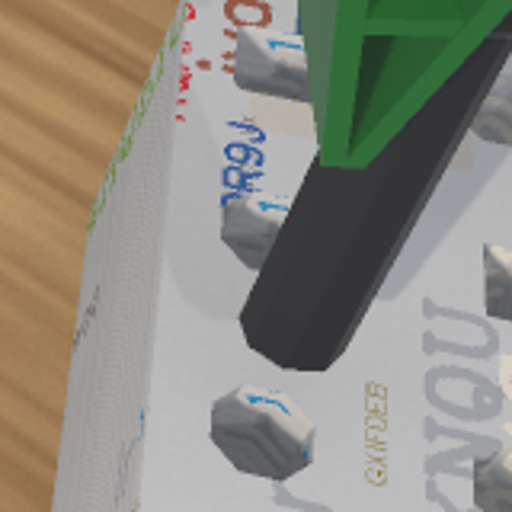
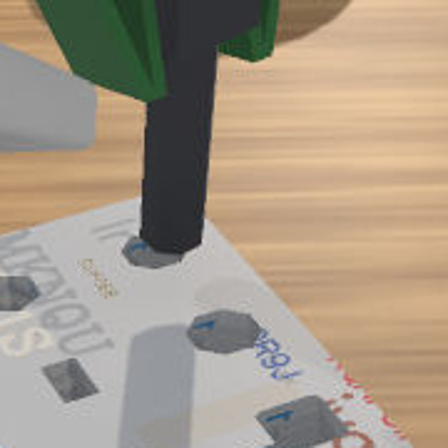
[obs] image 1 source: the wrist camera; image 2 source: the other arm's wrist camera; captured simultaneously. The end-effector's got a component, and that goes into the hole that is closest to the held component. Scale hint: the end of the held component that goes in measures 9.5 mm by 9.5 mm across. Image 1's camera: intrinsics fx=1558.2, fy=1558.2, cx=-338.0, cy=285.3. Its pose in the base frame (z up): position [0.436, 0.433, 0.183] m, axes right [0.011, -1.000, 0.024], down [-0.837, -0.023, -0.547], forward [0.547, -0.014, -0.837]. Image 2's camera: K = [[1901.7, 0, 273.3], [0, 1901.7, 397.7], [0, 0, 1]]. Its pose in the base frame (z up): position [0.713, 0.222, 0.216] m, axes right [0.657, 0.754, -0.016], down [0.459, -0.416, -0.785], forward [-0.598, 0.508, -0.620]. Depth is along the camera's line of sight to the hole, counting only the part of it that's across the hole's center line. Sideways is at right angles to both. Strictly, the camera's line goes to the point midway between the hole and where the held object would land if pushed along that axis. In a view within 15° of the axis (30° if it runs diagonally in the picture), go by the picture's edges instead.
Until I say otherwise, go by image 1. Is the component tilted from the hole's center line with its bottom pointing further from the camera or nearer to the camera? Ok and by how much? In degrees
10° nearer

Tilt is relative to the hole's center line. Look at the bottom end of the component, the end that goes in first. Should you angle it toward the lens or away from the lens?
away

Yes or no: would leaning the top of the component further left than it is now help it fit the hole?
no

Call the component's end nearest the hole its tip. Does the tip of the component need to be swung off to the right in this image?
No.

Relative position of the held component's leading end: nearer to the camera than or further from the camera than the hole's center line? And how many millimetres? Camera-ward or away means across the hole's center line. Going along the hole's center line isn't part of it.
6.4 mm further

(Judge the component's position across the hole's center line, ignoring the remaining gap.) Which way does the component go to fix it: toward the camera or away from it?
Toward the camera, 6.4 mm.
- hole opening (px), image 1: (262, 432)
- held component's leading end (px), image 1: (290, 334)
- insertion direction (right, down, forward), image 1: [-0.02, 0.55, 0.84]
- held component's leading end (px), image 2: (171, 233)
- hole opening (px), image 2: (155, 250)
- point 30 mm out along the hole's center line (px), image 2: (144, 82)
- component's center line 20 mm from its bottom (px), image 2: (178, 134)
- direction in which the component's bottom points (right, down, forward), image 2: [-0.09, 0.66, 0.75]
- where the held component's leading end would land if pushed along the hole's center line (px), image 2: (174, 272)
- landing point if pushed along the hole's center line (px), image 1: (264, 372)

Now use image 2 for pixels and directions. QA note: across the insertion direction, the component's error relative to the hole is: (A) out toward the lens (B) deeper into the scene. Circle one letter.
A

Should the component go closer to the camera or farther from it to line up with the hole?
Farther
